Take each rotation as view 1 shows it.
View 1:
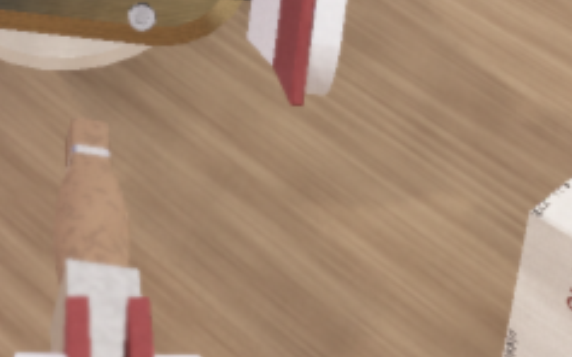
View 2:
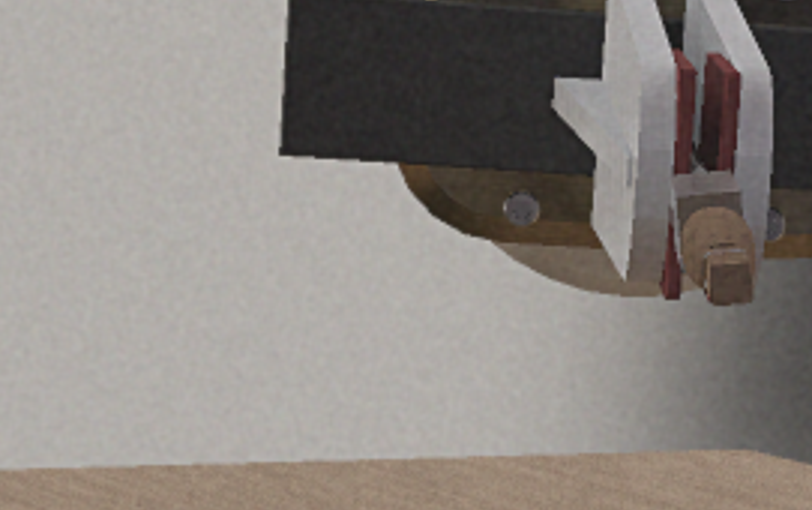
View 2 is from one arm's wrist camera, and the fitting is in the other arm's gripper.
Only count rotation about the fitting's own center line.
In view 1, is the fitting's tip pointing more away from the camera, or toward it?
away
